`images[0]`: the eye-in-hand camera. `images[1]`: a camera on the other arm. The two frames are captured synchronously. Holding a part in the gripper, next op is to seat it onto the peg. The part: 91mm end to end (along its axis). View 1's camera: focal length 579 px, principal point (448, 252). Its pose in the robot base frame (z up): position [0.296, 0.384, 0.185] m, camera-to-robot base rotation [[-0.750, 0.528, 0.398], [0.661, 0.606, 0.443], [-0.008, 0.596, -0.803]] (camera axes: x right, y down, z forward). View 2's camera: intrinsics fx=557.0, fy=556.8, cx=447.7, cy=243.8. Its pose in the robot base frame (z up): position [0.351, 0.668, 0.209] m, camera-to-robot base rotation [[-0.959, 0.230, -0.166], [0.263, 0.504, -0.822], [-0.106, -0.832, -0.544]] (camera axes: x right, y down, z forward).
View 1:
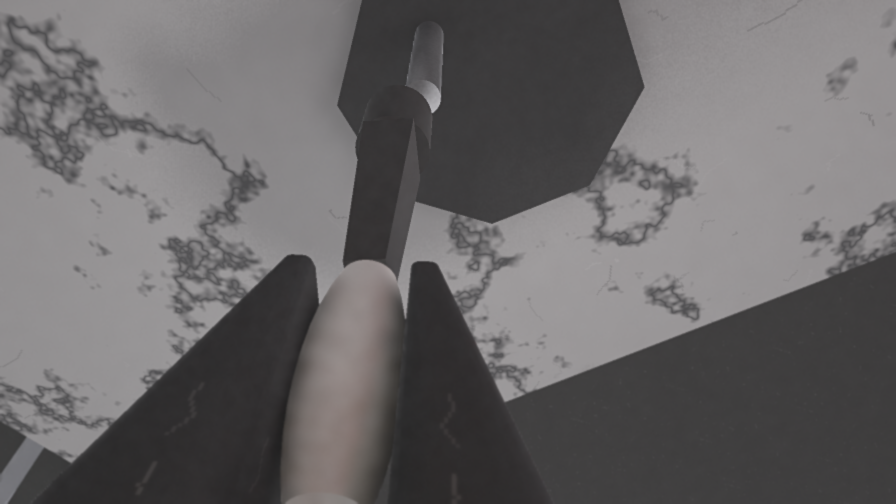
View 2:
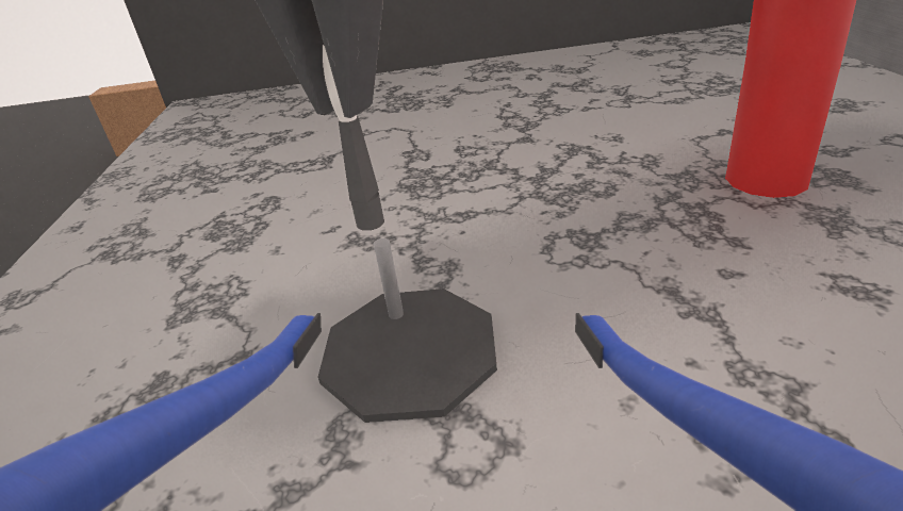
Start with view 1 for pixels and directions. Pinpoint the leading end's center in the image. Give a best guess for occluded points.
(398, 116)

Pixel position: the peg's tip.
(422, 98)

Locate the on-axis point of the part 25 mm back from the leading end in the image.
(388, 172)

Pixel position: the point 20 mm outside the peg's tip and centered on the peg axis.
(418, 135)

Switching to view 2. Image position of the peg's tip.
(381, 242)

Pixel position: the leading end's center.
(370, 223)

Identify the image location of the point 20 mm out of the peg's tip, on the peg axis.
(374, 209)

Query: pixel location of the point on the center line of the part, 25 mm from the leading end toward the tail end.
(361, 180)

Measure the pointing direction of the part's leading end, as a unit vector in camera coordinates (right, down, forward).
[0.11, 0.83, 0.54]

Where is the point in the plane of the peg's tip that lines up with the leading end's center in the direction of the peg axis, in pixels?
(374, 241)

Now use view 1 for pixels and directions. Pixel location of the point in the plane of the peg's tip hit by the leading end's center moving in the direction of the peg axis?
(402, 97)

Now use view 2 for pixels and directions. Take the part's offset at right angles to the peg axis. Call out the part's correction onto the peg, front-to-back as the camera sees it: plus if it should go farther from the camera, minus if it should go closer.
-2.9 mm

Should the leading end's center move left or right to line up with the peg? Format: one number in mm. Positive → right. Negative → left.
+3.5

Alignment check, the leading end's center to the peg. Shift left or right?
right
